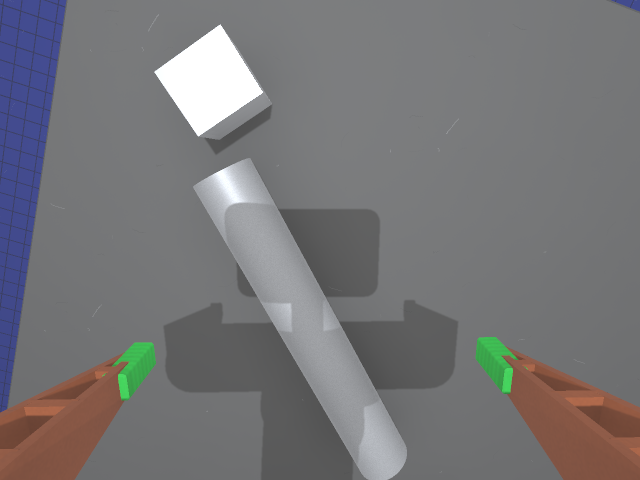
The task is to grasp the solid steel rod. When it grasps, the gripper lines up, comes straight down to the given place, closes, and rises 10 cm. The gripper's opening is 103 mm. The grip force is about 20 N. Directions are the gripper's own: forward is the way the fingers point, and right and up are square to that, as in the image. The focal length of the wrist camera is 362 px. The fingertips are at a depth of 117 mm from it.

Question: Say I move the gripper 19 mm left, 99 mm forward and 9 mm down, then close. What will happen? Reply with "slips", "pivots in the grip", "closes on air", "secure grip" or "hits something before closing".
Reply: pivots in the grip
